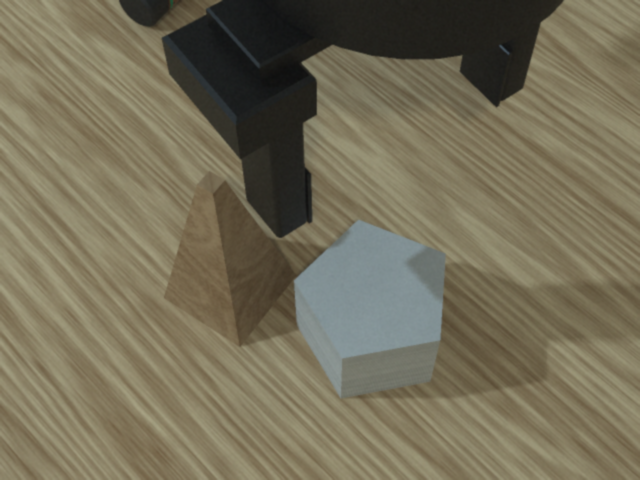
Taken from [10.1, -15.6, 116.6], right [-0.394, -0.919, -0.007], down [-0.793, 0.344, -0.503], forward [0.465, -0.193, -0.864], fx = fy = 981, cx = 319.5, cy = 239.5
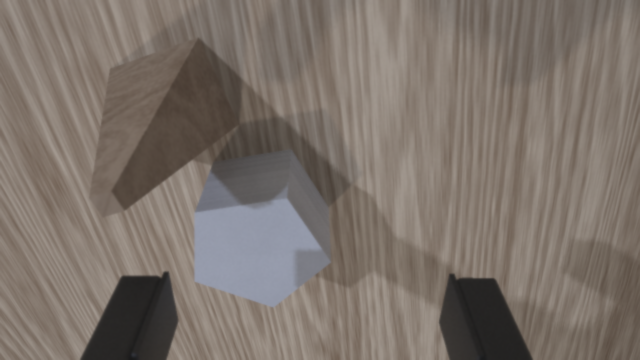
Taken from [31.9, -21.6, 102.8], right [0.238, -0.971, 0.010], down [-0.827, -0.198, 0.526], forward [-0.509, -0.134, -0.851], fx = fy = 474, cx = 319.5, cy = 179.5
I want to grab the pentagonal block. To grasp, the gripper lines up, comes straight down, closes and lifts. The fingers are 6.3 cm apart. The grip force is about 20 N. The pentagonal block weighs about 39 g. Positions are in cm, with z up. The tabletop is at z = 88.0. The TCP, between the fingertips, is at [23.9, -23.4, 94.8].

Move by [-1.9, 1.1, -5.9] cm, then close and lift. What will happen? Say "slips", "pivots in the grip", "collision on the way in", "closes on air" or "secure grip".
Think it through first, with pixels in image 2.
Open fingertips: [181, 207] and [358, 209]
Their height above the table: 0.9 cm
Way in: clear.
The fingers overlap it by 2.2 cm from their tips.
Width at the pads: 4.3 cm
Once gripped, the pads press on it head-on.
Weight: about 39 g
Center of mass: [261, 225], 0.3 cm horizontally from the middle of where it's gripped
The pads can hold that.
Answer: secure grip

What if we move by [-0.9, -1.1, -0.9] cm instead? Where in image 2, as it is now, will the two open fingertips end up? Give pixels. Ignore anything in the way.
[222, 302] and [462, 304]
